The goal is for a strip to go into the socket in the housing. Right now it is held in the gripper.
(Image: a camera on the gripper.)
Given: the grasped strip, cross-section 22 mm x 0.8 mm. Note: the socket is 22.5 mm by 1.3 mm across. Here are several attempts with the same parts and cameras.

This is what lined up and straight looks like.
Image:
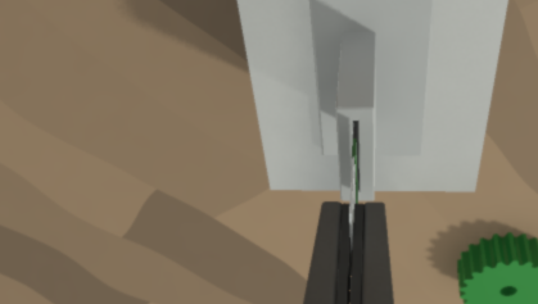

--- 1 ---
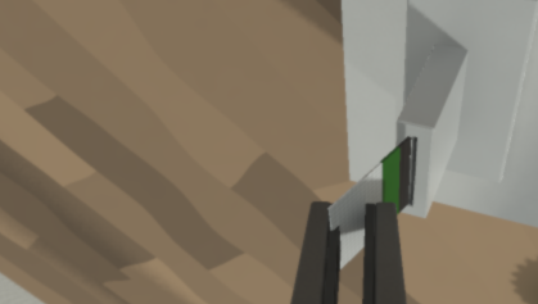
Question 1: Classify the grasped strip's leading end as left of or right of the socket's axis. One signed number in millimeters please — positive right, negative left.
-0.9
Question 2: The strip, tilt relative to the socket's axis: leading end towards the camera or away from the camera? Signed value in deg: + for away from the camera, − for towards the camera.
-7
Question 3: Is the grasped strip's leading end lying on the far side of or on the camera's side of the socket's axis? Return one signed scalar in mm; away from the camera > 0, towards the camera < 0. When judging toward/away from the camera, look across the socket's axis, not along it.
-1.9
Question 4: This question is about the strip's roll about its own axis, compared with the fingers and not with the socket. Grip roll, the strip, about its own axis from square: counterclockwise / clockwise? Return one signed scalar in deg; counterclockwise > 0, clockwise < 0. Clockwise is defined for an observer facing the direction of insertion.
1
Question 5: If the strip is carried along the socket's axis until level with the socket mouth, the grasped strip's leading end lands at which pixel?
[410, 166]
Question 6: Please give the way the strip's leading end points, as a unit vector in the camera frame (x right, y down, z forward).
[0.64, -0.60, 0.48]
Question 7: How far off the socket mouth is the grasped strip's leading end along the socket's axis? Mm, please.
1.8 mm

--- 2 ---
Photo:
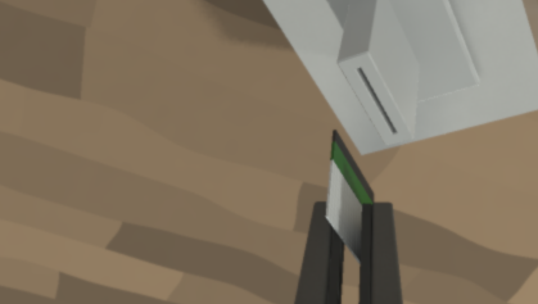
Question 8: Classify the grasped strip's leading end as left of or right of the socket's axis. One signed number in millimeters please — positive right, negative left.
-3.3
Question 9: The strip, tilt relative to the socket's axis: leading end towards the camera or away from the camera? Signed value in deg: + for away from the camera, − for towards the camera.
4
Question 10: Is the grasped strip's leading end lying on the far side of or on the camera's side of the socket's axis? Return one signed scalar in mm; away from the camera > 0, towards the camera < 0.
1.9
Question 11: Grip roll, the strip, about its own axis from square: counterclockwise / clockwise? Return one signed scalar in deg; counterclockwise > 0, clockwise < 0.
23
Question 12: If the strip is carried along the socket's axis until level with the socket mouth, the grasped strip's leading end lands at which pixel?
[363, 106]
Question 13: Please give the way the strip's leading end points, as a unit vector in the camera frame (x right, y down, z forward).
[0.02, -0.74, 0.68]
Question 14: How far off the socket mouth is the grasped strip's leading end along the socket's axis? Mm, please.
20.2 mm

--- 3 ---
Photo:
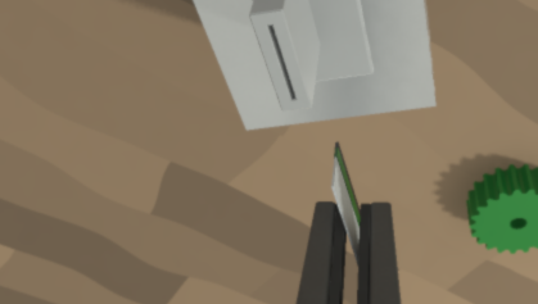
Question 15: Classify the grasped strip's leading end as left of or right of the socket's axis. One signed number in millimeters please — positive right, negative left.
20.3
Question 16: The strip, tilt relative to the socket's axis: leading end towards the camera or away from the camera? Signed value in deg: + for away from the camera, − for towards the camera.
21
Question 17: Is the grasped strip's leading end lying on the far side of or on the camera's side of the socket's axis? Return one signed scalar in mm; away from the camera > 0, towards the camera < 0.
11.1
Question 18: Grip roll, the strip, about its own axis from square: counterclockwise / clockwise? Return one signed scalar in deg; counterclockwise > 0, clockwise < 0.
16
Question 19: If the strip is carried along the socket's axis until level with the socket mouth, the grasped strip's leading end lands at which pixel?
[354, 109]
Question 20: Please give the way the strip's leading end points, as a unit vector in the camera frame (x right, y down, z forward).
[-0.01, -0.44, 0.90]
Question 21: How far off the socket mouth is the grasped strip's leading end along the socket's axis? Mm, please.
28.8 mm

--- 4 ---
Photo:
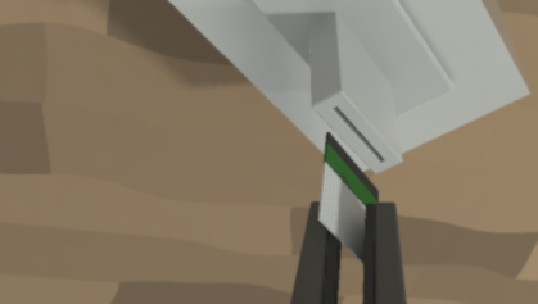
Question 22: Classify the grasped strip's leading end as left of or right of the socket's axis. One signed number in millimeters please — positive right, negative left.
-2.0
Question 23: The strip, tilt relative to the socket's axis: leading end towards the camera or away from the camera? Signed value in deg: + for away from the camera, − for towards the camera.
5
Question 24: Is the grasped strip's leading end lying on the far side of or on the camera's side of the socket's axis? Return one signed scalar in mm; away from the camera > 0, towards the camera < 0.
-1.6
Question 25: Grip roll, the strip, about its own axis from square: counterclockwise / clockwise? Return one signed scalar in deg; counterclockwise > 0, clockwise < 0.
31
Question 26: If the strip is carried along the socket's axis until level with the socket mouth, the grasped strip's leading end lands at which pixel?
[351, 132]
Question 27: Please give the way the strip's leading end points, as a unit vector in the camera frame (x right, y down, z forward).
[0.02, -0.74, 0.68]
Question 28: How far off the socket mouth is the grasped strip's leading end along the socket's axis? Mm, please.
10.3 mm
